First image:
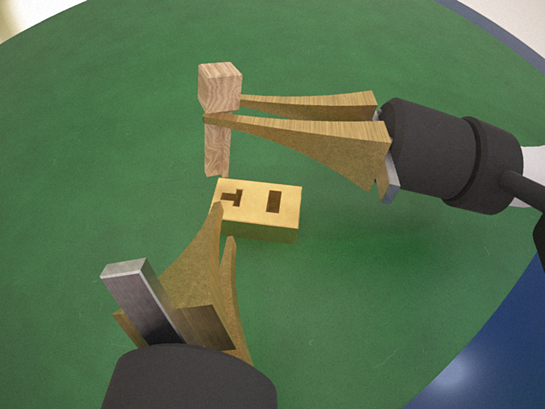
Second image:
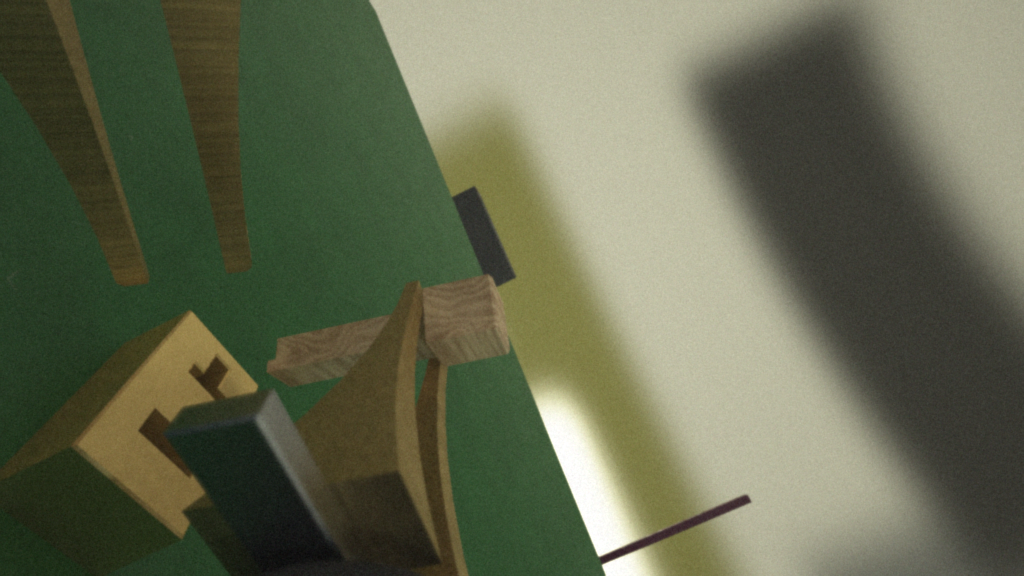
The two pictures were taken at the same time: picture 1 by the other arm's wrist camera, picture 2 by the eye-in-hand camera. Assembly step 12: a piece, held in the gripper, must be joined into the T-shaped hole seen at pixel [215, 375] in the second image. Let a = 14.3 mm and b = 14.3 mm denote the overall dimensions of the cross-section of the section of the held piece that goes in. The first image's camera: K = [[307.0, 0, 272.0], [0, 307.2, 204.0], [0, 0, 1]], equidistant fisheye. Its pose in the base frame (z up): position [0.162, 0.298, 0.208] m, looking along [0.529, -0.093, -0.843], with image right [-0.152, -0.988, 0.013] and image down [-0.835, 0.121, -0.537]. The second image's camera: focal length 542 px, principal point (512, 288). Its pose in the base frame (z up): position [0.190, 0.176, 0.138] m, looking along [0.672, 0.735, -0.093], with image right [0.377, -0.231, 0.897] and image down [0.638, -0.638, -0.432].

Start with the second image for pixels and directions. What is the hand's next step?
Swing the piece's tail end 13 deg up in the image, pivoting on its leading end. Twist it 31 deg clockwise, as seen from its tail end. Move the piece 5 mm up in the image and 15 mm toward the camera. Then slide it straight in.
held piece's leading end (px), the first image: (215, 172)
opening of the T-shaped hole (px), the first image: (230, 196)
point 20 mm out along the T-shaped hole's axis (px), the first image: (228, 179)
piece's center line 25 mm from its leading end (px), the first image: (216, 144)
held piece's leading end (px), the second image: (279, 360)
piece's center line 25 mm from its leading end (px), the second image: (348, 346)
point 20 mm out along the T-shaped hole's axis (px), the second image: (269, 348)
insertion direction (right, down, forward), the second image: [-0.90, 0.43, 0.09]
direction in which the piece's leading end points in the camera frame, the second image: [-0.97, 0.21, 0.09]
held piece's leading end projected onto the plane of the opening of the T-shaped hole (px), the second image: (248, 376)
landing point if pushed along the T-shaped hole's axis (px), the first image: (217, 183)

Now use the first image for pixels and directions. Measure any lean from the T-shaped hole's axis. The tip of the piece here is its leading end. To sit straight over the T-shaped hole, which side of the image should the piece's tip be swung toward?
Right
